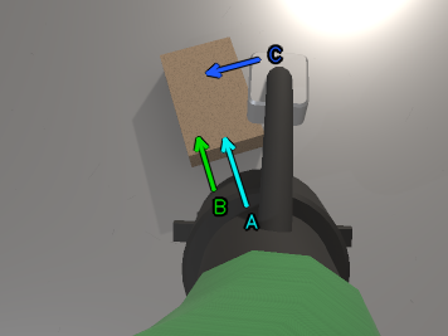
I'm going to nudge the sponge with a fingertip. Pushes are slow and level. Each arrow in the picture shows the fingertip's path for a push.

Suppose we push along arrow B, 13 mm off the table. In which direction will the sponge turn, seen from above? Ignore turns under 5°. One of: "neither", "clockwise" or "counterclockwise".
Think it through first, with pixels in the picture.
The push goes from [213, 189] to [198, 138].
In the picture, it goes mostly up.
The center of mass is at [211, 100].
The push's line passes left of the center of mass.
Pushing up, left of the center of mass, turns it clockwise.
Answer: clockwise
